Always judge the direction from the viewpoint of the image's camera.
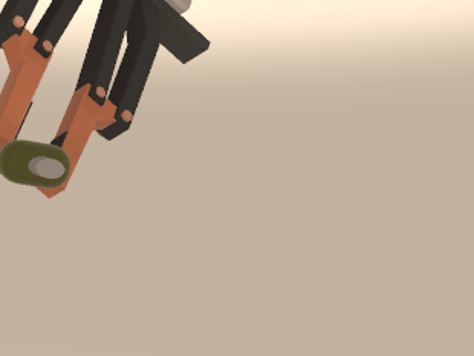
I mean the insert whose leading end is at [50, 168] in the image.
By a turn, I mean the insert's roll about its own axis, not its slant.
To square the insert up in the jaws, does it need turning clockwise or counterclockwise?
Clockwise
